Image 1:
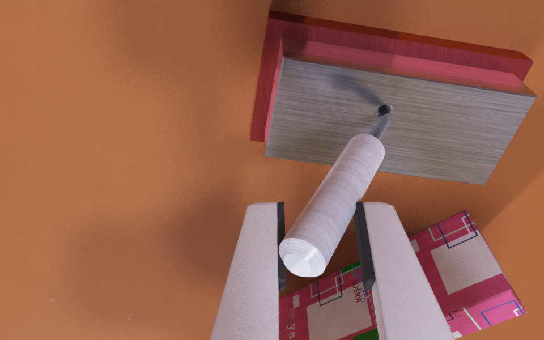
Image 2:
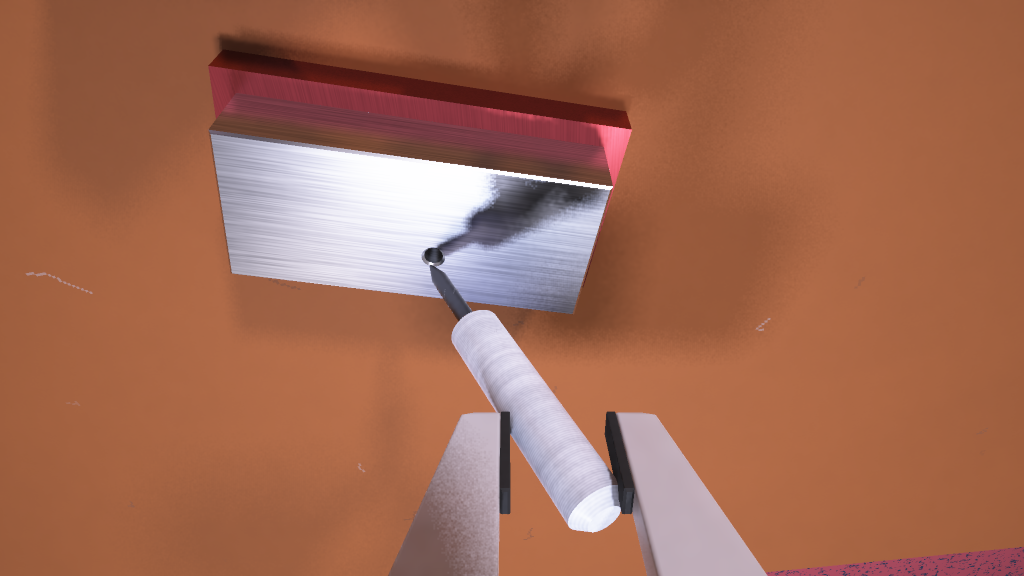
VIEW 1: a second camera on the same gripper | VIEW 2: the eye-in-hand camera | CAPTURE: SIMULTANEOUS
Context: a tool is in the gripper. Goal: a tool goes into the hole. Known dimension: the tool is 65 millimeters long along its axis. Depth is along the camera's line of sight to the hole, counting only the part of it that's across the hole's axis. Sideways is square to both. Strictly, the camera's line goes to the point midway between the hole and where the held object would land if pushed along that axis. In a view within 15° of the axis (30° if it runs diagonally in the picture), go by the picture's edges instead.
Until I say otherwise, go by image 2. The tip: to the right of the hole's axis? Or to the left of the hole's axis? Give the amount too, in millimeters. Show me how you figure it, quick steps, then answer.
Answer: Tip at (430, 265), hole at (433, 257)
Gap along the axis ≈ 2.2 mm
Pushed straight in, it lands at (431, 258)
Its miss has a component of 1.8 px to the left
Scale that way ≈ 4.82 px/mm
Offset = 1.8 / 4.82 = 0.4 mm
So: Left, 0.4 mm
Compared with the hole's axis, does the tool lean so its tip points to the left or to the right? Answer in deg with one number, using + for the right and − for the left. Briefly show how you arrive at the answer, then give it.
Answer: Tip at (430, 265)
50 mm back along its center line: (551, 442)
If it were straight, that would be at (399, 473)
The difference has a component of 147.1 px to the right
At about 6.55 px/mm, that's 147.1 / 6.55 = 22.5 mm
Its tail end leans asin(22.5 / 50) = 27° that way, so its tip points to the left
So: -27
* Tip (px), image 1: (388, 113)
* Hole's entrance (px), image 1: (384, 111)
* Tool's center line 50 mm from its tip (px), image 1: (326, 216)
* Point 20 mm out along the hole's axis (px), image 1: (401, 148)
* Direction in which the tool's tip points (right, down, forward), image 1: [0.46, -0.53, 0.71]
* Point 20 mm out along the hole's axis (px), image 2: (423, 322)
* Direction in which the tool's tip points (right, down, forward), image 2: [-0.46, -0.58, 0.67]
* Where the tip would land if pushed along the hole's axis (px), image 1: (386, 110)
